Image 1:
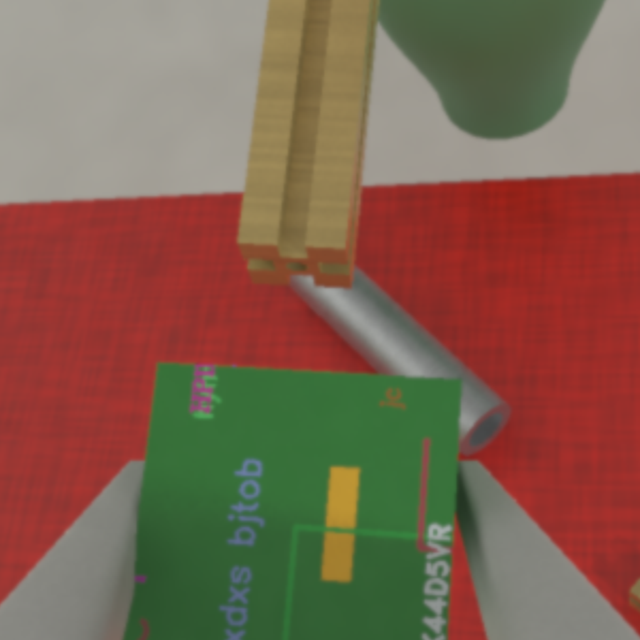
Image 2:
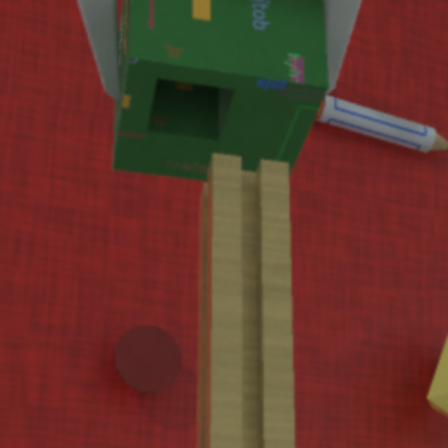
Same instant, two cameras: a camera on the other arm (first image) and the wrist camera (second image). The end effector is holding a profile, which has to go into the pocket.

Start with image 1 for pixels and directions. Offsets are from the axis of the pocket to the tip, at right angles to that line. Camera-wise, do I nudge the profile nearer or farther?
farther
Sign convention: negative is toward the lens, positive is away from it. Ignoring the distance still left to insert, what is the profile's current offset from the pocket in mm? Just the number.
-1.4
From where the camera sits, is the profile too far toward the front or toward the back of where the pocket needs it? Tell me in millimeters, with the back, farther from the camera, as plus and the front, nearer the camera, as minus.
-1.4 mm
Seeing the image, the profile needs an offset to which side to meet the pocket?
The right
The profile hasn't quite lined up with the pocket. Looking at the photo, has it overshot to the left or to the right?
It has overshot to the left.
